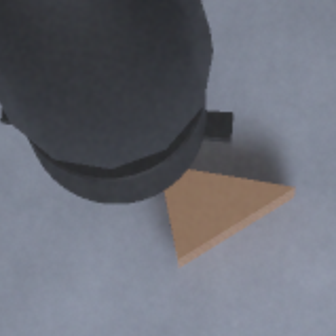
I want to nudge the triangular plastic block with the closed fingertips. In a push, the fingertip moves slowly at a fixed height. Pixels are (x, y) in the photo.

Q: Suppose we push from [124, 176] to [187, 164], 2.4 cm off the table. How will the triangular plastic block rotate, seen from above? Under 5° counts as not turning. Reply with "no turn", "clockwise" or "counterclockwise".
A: clockwise

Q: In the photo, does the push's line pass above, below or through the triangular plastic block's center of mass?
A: Above it

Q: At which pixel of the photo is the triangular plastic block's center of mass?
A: [211, 208]

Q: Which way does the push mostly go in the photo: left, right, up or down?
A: right
